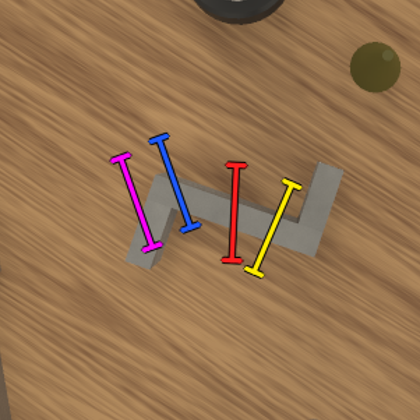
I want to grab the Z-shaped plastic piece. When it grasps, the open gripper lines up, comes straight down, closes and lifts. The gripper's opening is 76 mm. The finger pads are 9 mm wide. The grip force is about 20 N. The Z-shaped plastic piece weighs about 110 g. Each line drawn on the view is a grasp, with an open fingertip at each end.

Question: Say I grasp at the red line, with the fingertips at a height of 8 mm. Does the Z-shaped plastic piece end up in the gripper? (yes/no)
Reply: yes
